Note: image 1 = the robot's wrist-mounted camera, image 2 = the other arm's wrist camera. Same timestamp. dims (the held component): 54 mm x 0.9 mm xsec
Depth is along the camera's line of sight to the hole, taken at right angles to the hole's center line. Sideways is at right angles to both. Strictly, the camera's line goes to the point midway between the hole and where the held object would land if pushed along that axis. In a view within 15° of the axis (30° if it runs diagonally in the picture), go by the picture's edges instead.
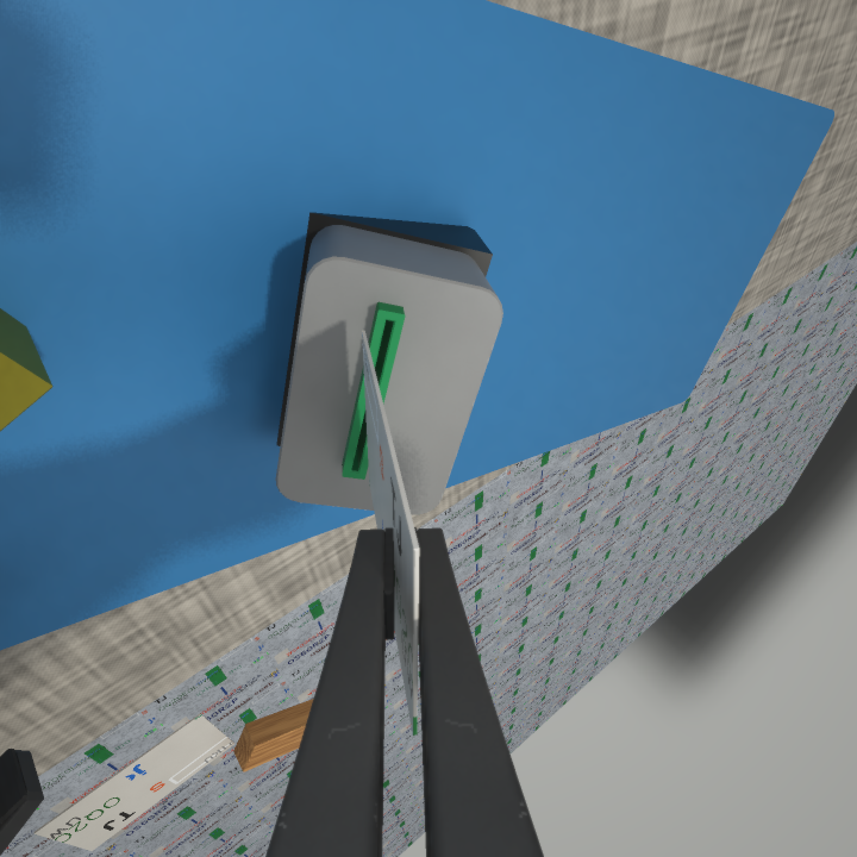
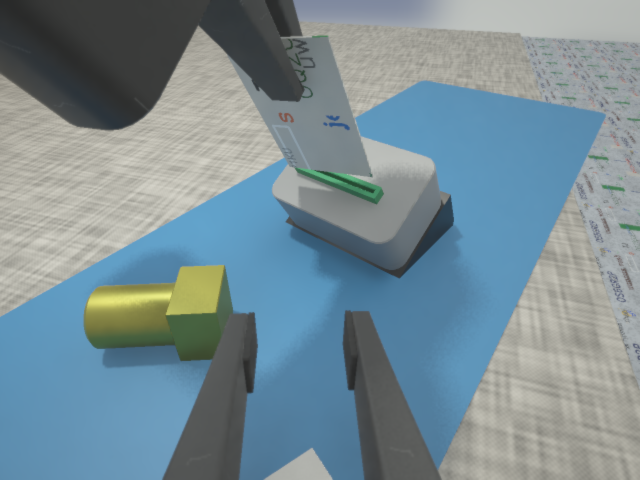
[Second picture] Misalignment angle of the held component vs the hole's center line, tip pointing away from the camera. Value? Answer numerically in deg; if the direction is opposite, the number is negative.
-2.6

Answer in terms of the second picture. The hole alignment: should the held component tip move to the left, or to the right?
right

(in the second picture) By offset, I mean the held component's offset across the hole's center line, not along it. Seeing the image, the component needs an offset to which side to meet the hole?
The right

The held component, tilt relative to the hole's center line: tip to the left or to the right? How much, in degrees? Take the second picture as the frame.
2.8° left

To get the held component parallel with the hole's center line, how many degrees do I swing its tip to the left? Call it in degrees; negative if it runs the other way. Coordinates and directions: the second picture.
-2.8

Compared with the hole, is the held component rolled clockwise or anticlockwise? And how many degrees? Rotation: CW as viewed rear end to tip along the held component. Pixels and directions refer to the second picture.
13.5° anticlockwise

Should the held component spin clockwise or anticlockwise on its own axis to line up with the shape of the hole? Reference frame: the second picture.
clockwise

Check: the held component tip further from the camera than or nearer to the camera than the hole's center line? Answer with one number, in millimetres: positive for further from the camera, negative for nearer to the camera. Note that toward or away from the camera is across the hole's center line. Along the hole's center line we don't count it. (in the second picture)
-1

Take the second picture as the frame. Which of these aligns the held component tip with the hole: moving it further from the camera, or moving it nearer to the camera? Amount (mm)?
1 mm further
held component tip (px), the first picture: (367, 412)
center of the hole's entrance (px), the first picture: (371, 402)
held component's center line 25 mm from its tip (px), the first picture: (376, 460)
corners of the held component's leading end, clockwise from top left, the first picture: (361, 334), (365, 334), (371, 478), (369, 478)
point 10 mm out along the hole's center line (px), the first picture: (372, 418)
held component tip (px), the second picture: (329, 171)
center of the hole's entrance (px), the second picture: (334, 176)
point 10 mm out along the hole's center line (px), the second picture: (329, 166)
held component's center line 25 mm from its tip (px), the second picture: (316, 141)
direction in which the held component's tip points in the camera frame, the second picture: [0.30, 0.50, 0.81]
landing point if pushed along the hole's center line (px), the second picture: (333, 178)
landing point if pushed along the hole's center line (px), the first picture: (366, 401)

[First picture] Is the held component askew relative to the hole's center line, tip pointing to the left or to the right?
left
